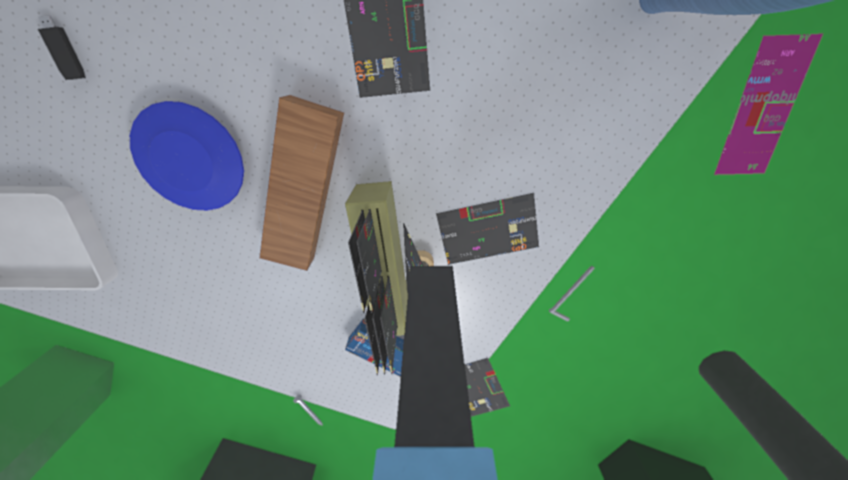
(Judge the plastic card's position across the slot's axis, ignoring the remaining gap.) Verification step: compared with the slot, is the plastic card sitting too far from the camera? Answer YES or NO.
NO
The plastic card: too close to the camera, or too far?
Too close
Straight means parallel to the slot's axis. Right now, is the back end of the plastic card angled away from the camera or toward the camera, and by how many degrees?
Toward the camera, 4 degrees
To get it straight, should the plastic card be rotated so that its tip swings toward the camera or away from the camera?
Toward the camera
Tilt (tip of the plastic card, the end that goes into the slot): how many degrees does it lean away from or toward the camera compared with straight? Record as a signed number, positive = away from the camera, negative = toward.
4°
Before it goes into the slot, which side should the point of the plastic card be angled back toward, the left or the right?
It should be angled back toward the right.
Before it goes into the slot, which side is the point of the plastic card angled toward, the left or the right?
It's angled toward the left.
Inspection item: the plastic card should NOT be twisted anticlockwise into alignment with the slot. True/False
False
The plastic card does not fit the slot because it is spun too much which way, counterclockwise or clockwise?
clockwise
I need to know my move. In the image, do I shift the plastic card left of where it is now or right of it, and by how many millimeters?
Left of it, 18.6 mm
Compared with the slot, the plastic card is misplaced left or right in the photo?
Right
